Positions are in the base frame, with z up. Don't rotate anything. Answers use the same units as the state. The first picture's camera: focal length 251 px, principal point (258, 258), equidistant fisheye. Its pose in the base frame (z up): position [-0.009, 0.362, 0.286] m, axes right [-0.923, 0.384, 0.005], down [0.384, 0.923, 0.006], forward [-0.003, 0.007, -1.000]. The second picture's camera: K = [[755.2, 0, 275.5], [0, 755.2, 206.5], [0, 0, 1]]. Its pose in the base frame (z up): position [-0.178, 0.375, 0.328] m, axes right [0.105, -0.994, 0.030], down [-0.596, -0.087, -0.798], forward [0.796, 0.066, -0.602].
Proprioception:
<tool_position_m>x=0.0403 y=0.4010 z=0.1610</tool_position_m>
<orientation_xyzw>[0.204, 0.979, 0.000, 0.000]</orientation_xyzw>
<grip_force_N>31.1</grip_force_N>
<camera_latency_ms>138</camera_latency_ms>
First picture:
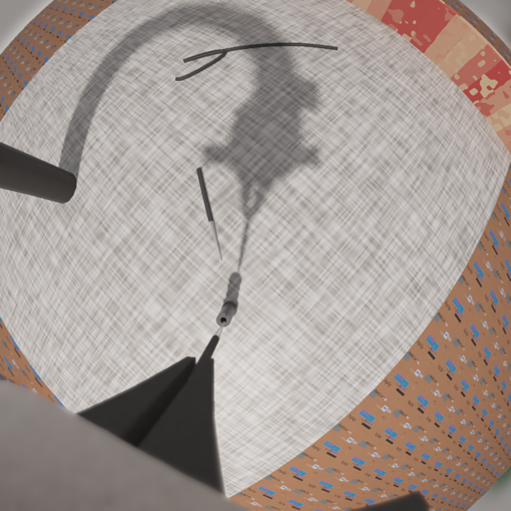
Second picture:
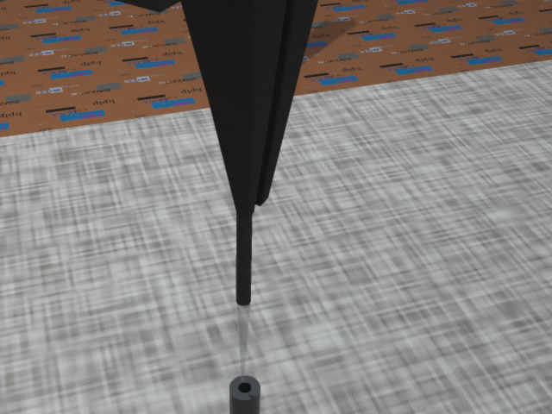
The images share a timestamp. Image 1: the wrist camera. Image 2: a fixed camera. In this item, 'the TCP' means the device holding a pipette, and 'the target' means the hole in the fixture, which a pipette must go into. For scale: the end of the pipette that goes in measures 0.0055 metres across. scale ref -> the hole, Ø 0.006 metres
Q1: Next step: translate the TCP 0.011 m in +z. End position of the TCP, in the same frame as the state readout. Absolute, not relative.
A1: x=0.0403 y=0.4010 z=0.1720
